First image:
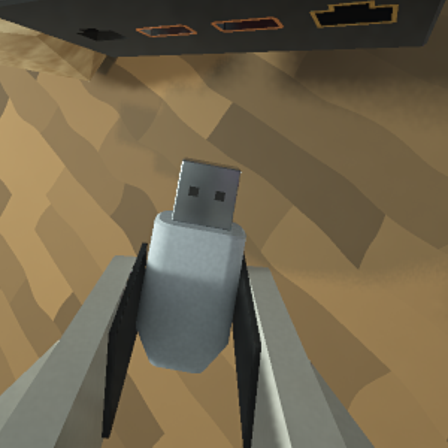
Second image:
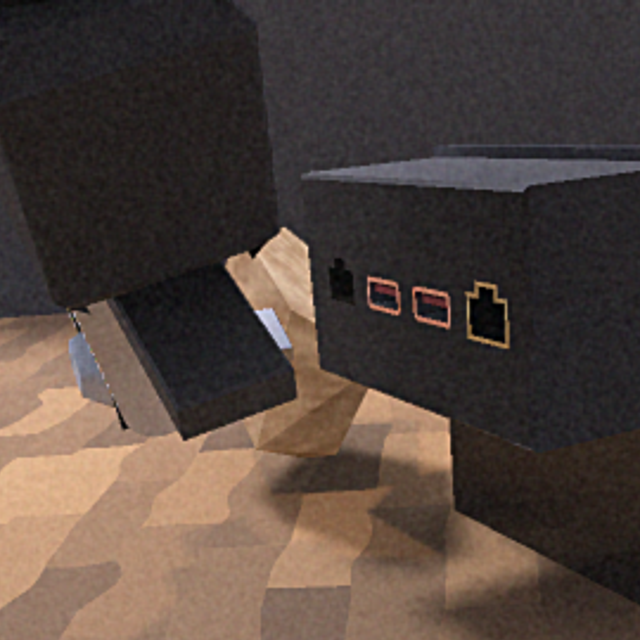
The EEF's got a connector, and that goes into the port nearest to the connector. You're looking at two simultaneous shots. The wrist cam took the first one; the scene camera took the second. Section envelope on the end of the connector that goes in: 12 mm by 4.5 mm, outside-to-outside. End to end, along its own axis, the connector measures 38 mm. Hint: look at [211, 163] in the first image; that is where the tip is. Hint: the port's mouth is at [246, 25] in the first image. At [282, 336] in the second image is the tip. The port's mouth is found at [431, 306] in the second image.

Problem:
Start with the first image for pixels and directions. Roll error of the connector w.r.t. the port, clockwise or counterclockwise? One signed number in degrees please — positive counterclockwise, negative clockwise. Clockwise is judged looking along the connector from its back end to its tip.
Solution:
-28
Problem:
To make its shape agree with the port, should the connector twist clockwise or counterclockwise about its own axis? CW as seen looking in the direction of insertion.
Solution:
Counterclockwise
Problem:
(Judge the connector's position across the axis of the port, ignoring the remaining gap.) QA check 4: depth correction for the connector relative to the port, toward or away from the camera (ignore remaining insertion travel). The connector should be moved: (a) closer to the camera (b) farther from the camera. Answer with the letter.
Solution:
a
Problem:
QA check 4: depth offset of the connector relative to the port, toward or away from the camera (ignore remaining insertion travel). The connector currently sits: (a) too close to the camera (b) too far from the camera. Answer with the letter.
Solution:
b
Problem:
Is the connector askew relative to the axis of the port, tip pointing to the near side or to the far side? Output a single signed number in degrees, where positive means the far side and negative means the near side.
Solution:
-2
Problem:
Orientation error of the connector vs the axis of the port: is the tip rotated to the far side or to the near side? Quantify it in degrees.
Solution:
Near side, 2 deg
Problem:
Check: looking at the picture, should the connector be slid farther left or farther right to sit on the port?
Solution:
Farther right
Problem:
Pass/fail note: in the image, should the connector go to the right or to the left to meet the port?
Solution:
To the right
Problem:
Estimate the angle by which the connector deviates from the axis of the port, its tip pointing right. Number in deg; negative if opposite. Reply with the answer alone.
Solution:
5
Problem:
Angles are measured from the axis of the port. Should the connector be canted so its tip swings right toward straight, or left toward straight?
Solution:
Left
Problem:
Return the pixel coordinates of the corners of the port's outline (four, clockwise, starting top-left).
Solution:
[214, 23], [272, 18], [279, 26], [224, 30]
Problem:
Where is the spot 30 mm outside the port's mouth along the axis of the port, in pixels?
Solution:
[234, 175]
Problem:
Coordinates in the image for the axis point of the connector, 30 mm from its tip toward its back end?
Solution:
[184, 314]
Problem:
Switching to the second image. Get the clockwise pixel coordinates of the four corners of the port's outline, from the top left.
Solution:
[414, 290], [447, 297], [448, 323], [416, 315]
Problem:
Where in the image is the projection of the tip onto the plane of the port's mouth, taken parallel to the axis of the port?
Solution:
[416, 313]
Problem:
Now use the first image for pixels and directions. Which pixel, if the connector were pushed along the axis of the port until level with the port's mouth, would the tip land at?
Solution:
[223, 30]
